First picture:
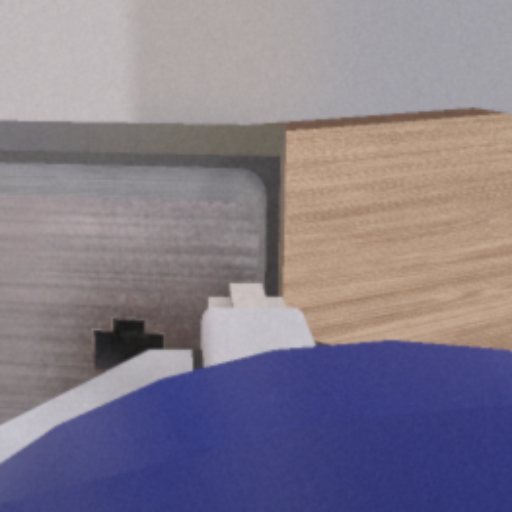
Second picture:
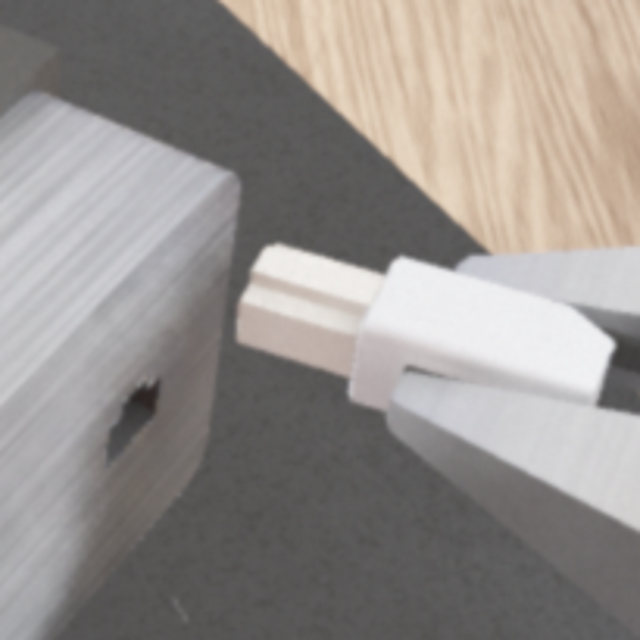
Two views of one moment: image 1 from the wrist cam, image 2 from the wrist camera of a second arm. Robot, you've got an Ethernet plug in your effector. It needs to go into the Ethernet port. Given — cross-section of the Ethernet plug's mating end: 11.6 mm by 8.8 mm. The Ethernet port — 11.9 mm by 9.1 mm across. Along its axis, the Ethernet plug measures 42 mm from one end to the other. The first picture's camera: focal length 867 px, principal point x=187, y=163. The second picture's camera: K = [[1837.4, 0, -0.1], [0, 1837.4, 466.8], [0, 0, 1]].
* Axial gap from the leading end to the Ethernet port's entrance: 0.0045 m
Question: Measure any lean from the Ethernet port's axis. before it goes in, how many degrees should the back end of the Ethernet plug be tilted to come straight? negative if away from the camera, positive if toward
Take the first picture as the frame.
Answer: -4.6°
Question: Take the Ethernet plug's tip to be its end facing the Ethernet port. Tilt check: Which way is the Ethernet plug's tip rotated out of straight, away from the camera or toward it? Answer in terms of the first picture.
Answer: The tip is rotated 4.6° away from the camera.
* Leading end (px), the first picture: x=245, y=316
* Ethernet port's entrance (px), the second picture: x=132, y=422
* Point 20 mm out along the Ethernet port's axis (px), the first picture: x=100, y=405
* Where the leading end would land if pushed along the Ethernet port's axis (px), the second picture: x=223, y=277
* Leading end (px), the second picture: x=255, y=292
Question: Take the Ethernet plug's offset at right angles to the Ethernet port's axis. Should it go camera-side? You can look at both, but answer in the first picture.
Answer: No.
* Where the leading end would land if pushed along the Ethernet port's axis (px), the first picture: x=247, y=306
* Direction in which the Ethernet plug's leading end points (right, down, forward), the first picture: [0.00, -0.15, 0.99]
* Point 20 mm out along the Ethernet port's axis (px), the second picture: x=277, y=494
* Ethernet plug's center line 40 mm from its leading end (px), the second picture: x=579, y=391
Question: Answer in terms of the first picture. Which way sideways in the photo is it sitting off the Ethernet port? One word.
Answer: right
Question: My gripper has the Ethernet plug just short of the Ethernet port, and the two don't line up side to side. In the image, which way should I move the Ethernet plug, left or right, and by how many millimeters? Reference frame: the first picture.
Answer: Left, 15.8 mm
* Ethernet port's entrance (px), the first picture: x=128, y=351
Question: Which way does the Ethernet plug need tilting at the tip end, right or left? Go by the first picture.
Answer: Right
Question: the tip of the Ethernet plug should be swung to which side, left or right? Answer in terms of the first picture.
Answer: right
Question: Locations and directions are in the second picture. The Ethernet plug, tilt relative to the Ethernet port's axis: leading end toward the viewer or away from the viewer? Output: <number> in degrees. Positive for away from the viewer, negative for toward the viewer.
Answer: -4.0
